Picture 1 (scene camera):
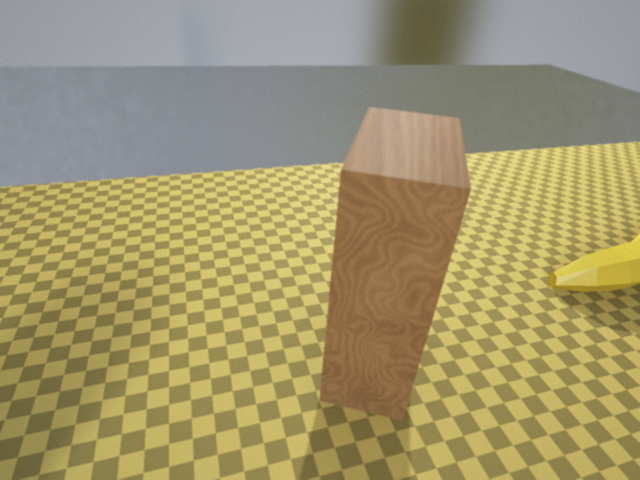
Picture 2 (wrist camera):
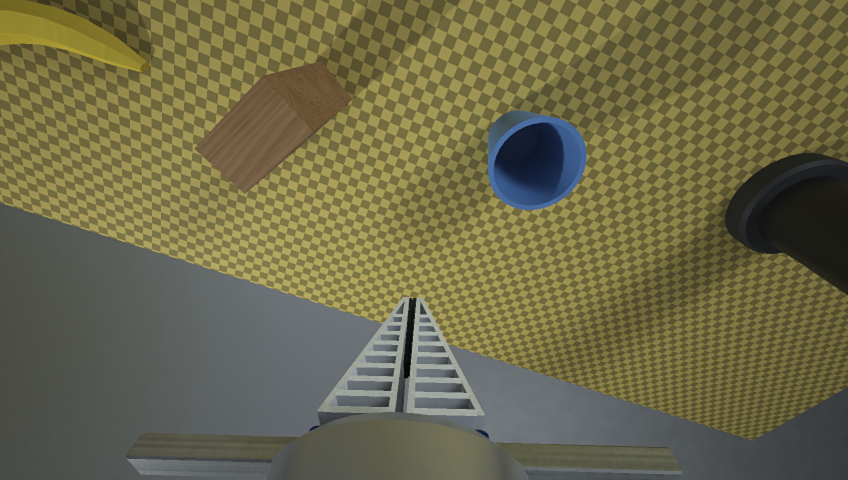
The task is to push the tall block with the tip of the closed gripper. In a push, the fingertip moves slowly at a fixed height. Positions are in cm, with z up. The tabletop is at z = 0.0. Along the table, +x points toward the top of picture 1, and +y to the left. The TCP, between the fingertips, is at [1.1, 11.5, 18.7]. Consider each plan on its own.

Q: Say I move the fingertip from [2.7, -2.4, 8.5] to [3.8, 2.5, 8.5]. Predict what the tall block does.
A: It starts to tip over.

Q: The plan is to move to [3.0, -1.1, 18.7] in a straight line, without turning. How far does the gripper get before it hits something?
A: All the way

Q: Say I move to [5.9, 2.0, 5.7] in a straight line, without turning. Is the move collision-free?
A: No
